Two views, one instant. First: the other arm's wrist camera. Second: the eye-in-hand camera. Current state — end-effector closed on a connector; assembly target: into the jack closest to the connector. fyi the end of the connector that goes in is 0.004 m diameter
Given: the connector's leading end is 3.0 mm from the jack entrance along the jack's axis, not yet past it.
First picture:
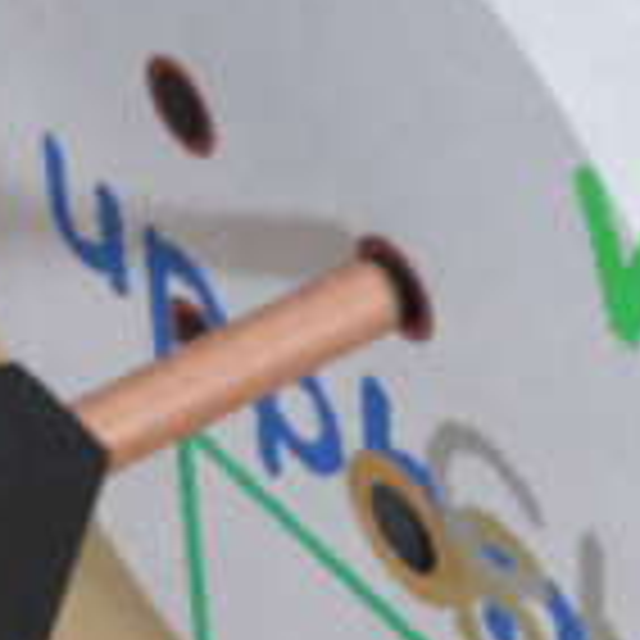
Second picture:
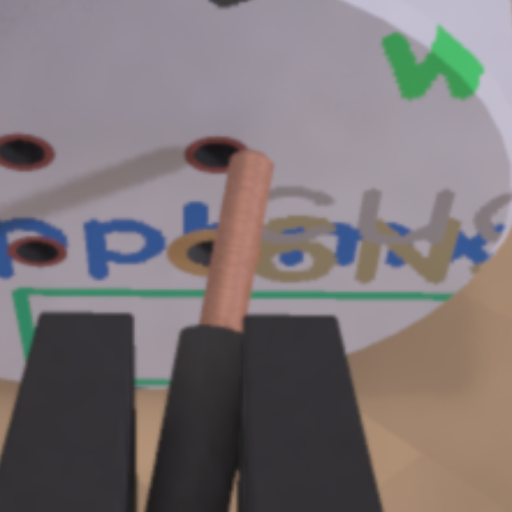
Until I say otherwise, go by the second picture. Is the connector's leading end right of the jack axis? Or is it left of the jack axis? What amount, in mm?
Right, 3 mm
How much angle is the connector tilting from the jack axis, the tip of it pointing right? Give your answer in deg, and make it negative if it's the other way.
10
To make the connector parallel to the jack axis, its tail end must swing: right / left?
Right
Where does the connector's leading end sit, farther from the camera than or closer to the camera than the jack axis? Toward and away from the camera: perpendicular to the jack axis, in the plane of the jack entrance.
Closer
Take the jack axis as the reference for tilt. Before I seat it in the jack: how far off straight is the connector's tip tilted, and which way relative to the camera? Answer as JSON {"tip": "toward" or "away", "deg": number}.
{"tip": "toward", "deg": 6}
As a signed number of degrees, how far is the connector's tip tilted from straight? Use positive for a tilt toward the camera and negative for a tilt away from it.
+6°
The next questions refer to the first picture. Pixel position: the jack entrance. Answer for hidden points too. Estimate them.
[395, 288]
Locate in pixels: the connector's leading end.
[386, 289]
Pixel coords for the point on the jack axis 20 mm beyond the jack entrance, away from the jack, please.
[72, 479]
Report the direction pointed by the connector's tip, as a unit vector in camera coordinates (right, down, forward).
[0.86, -0.41, 0.29]
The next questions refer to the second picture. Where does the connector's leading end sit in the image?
[253, 157]
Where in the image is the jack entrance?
[217, 155]
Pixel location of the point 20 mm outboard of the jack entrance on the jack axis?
[216, 346]
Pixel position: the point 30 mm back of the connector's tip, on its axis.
[194, 472]
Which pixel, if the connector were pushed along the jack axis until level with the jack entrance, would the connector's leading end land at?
[253, 129]
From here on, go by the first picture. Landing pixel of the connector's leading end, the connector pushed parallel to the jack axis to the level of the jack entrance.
[433, 261]
